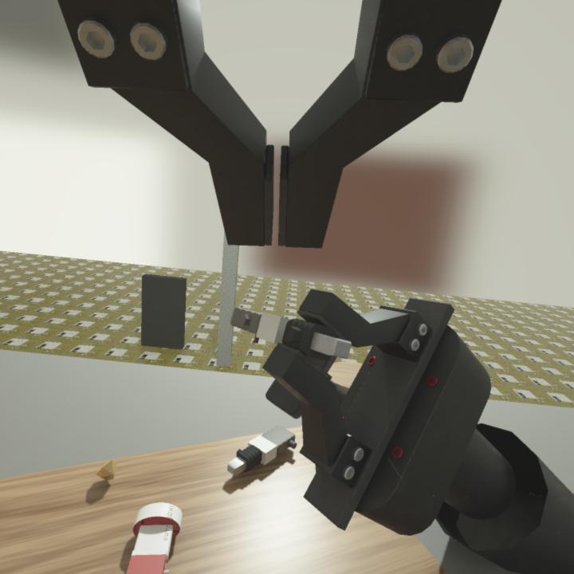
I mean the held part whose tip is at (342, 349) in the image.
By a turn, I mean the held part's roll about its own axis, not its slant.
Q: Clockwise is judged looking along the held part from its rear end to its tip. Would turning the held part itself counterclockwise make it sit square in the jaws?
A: Yes
